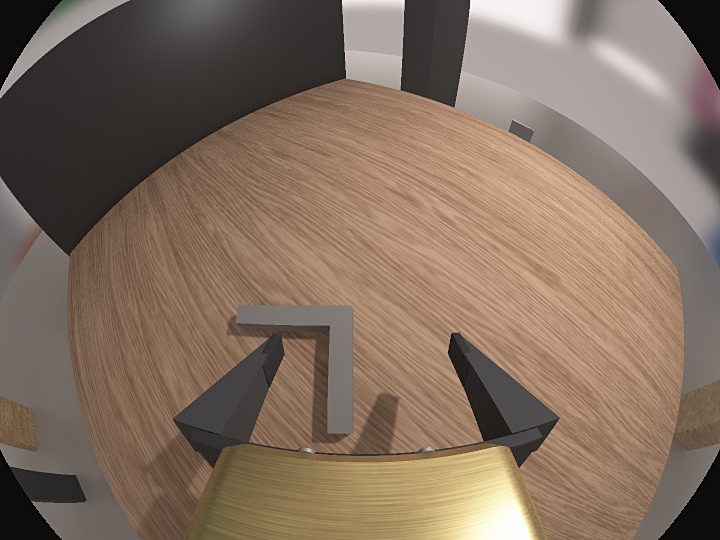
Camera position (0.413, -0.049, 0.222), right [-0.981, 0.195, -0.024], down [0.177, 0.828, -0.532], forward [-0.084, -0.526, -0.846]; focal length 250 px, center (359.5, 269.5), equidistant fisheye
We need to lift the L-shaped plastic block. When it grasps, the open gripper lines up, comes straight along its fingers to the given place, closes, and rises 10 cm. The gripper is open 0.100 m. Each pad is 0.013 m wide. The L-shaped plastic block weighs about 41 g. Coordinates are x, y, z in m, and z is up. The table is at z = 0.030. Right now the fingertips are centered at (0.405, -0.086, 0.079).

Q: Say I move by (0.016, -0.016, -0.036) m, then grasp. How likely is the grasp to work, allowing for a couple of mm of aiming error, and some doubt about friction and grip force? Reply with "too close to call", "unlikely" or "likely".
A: likely

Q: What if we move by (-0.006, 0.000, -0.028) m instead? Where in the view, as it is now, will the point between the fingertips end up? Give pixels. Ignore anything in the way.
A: (375, 354)

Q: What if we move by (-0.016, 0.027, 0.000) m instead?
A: (404, 384)

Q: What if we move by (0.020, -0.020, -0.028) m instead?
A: (333, 335)

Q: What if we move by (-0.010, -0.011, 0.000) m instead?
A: (379, 325)

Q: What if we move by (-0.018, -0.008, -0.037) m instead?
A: (387, 343)

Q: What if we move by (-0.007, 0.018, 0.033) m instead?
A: (388, 361)

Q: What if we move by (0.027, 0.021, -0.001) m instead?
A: (325, 389)

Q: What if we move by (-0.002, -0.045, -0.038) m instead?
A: (357, 304)
